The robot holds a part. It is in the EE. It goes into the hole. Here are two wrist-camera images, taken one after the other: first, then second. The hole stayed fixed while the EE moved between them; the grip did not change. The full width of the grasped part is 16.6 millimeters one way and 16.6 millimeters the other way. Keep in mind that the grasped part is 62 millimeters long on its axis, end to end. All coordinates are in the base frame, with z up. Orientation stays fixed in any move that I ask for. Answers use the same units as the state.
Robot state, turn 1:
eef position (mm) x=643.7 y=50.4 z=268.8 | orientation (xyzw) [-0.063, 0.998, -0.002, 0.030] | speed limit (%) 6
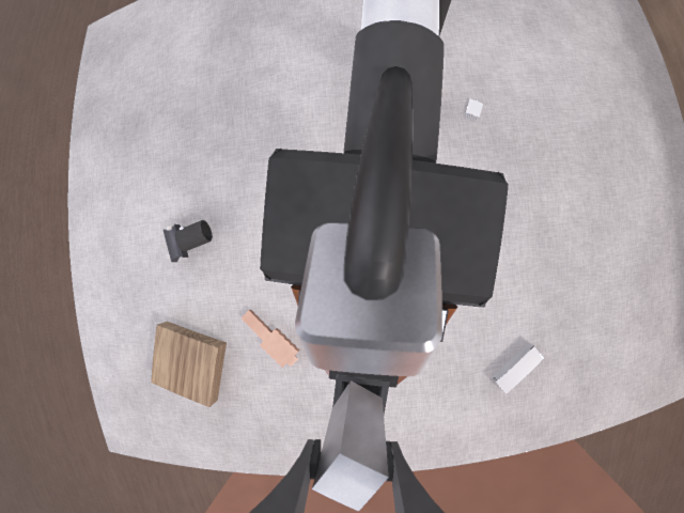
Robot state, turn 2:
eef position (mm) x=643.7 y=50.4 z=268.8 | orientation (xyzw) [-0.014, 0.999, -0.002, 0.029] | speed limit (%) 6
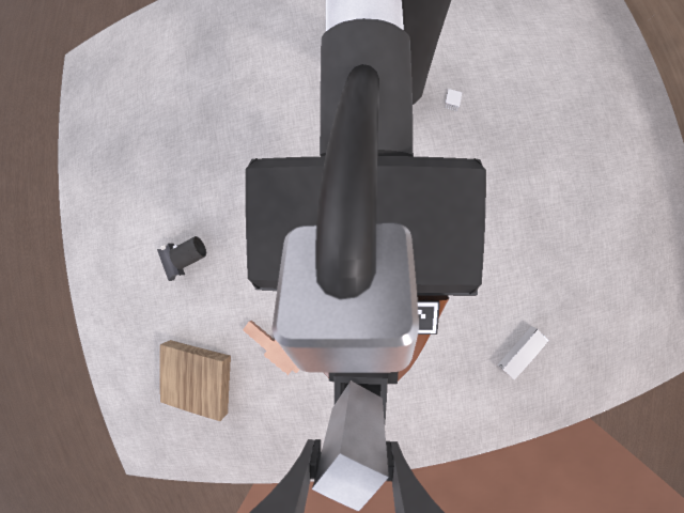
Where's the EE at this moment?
x=643.7 y=50.4 z=268.8
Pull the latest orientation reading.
[-0.014, 0.999, -0.002, 0.029]
